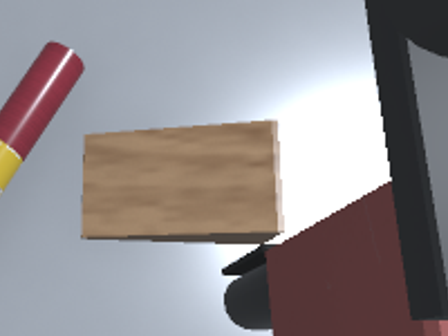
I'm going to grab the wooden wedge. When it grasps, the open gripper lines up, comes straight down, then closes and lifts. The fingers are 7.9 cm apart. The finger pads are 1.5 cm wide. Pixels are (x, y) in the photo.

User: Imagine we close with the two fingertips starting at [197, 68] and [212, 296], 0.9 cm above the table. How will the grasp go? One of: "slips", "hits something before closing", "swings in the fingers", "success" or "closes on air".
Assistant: success
